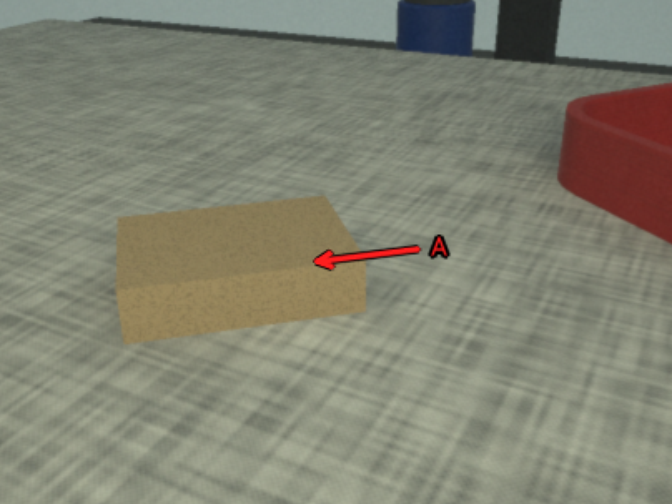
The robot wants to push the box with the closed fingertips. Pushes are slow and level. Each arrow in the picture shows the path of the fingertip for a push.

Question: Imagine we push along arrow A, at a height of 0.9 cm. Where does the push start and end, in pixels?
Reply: From (417, 249) to (317, 261)

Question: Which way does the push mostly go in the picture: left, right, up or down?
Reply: left

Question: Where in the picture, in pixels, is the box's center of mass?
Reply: (235, 262)

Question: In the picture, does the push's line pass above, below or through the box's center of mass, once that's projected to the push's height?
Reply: Through it

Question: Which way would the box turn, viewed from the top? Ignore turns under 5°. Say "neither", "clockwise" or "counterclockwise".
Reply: neither
